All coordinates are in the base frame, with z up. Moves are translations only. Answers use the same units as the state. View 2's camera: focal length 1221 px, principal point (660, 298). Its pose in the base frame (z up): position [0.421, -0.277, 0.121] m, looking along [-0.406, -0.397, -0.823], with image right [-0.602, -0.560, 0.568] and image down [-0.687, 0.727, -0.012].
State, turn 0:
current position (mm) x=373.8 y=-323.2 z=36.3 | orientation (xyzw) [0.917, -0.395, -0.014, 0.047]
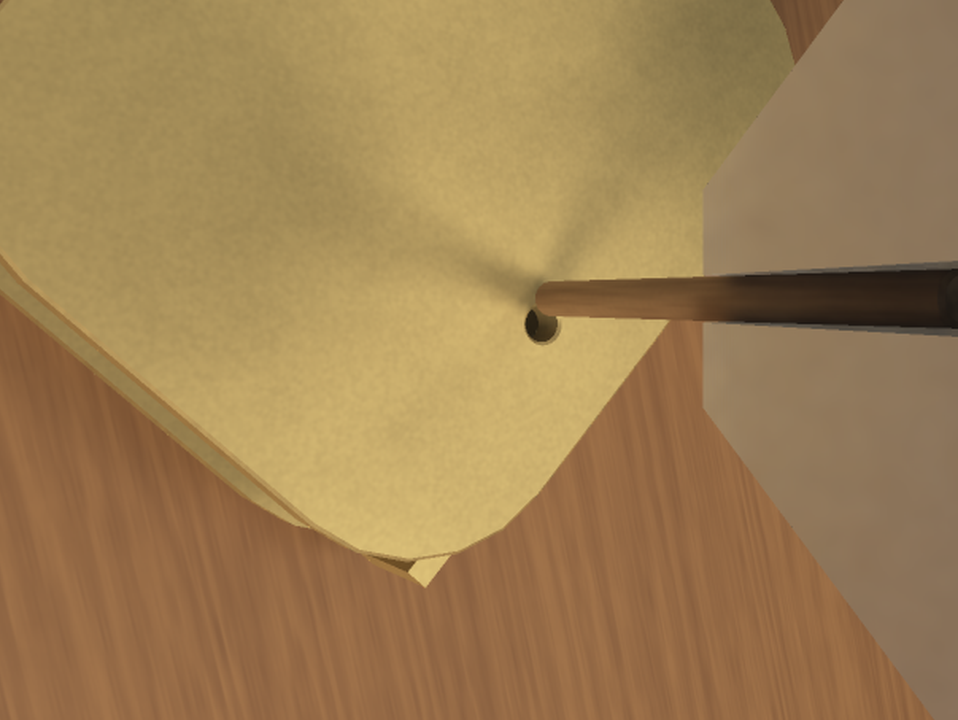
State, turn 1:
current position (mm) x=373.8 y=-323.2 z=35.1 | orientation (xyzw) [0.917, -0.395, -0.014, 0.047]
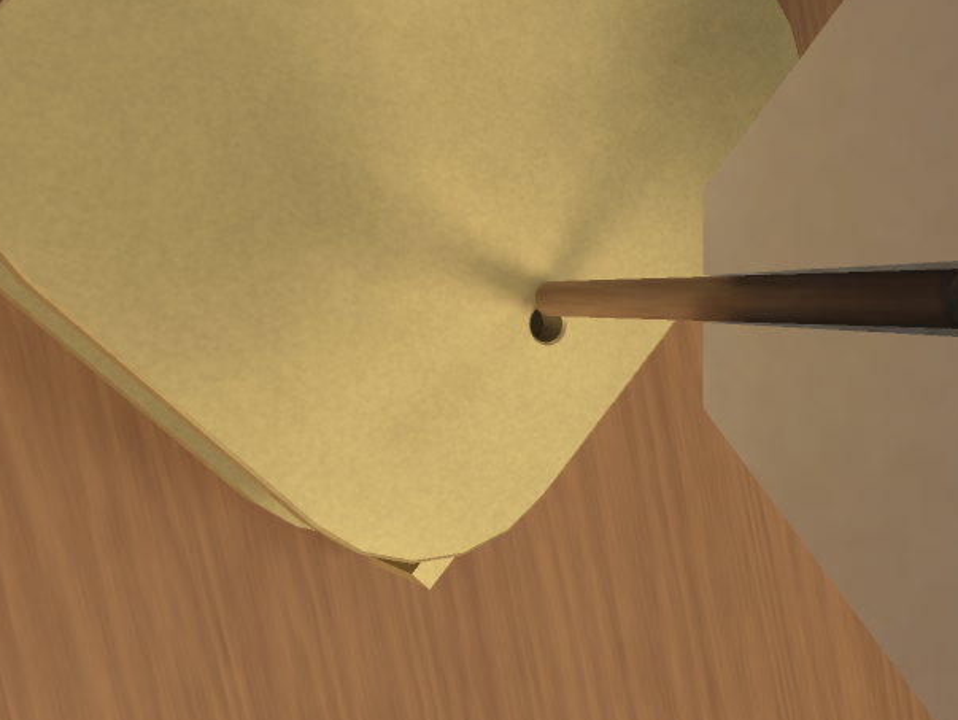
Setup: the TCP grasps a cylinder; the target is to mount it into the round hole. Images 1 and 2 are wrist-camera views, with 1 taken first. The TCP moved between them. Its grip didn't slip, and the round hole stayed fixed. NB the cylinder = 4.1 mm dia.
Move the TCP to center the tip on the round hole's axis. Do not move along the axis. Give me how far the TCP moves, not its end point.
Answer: x=-2.0 y=2.2 z=0.0

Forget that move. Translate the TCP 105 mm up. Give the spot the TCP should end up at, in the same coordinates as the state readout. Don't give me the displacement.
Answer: x=373.8 y=-323.2 z=140.1

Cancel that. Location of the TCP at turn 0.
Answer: x=373.8 y=-323.2 z=36.3
